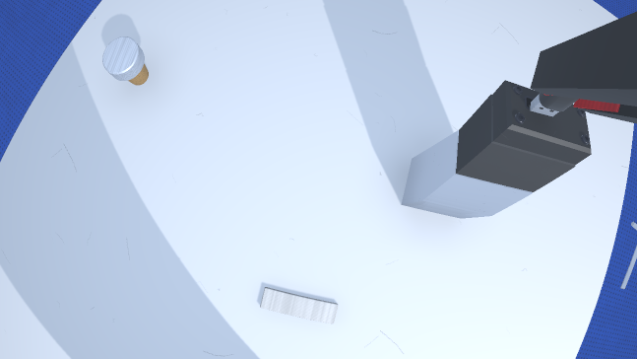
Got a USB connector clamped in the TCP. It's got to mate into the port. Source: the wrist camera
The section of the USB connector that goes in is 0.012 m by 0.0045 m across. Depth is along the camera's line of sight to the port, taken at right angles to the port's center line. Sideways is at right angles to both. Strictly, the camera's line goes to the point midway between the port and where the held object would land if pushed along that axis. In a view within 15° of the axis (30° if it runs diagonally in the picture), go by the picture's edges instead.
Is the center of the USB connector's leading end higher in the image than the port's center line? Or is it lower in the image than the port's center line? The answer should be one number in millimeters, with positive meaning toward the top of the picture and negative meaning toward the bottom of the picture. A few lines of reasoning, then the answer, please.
Leading end at [541, 109], port at [537, 105]
Gap along the axis ≈ 1.7 mm
Pushed straight in, it lands at [539, 111]
Its miss has a component of 5.5 px toward the bottom of the picture
Scale that way ≈ 2.14 px/mm
Offset = 5.5 / 2.14 = 2.6 mm
=> -2.6
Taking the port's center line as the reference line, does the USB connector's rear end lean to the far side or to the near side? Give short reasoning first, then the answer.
If it were straight, the USB connector would be seen about 50° from end-on
It's seen about 32° from end-on
Its rear end leans 50 - 32 = 18° to the near side, so its leading end points to the far side
=> near side
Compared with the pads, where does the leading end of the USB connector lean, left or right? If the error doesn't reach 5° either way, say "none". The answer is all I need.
right
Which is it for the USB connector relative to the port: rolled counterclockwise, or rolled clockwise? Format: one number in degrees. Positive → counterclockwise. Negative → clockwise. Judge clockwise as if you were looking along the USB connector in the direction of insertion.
-3
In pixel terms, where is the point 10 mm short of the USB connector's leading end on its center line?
[551, 101]
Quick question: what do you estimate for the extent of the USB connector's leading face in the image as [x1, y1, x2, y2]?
[529, 101, 553, 116]
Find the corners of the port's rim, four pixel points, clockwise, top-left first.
[526, 97], [547, 104], [548, 114], [526, 106]
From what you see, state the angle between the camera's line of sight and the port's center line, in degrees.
50°
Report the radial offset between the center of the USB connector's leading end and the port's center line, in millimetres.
2.9 mm
